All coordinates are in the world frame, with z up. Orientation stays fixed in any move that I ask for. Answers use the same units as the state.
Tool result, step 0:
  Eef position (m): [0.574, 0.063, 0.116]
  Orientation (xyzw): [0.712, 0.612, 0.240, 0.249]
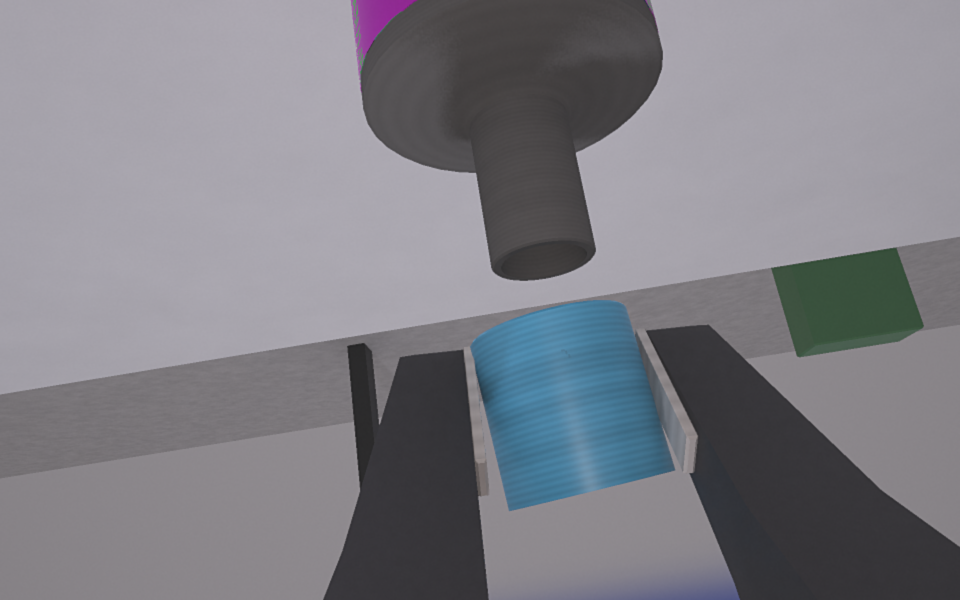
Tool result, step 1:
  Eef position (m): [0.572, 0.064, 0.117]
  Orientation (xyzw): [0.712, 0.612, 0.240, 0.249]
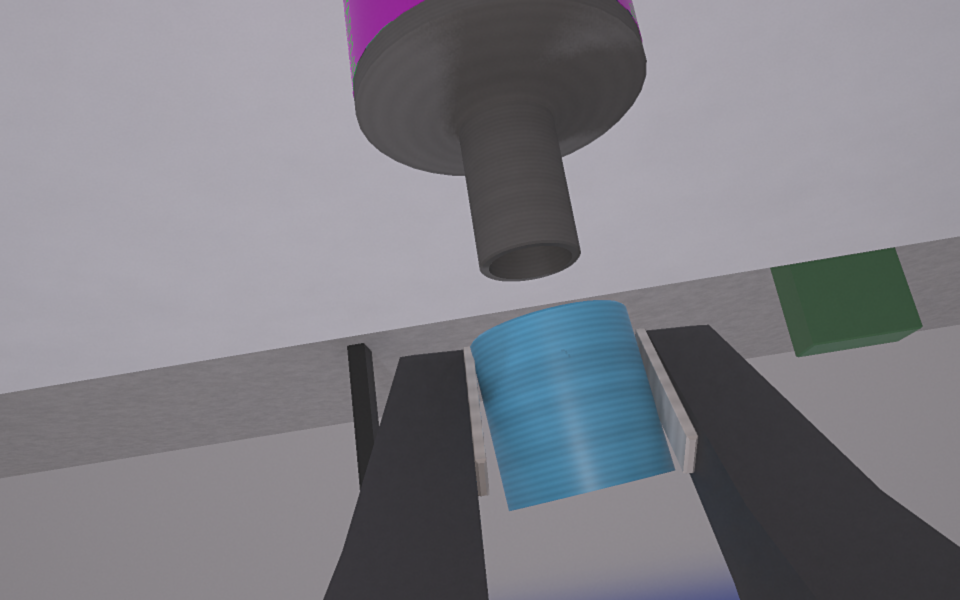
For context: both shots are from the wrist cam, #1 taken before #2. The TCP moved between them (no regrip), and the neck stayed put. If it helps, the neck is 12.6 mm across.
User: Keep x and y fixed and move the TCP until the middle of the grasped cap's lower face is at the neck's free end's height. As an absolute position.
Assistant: [0.572, 0.064, 0.107]
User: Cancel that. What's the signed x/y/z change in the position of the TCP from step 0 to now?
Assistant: [-0.002, 0.001, 0.001]
